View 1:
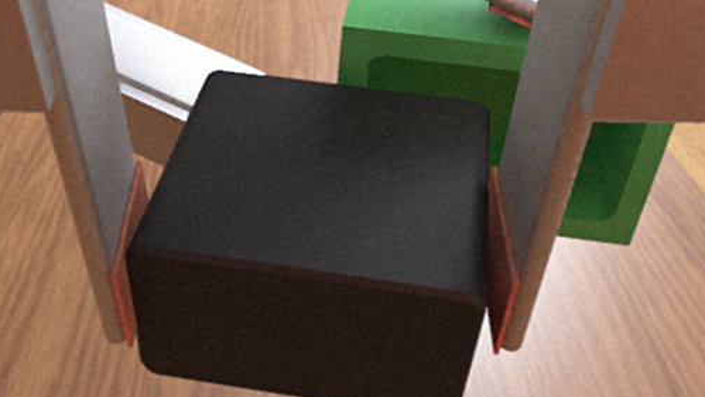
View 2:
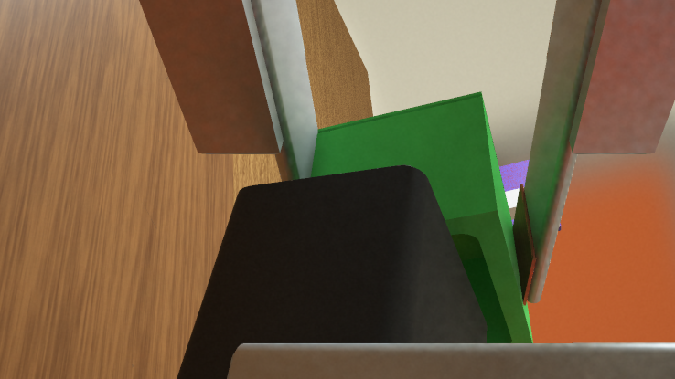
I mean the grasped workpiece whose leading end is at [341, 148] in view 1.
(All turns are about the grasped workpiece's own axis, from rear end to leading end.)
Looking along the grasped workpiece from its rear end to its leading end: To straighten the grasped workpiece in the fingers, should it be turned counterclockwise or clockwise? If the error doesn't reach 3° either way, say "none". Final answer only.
none
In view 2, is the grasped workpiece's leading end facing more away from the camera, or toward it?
away
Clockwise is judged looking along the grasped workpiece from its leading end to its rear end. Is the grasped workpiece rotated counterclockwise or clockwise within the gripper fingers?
counterclockwise
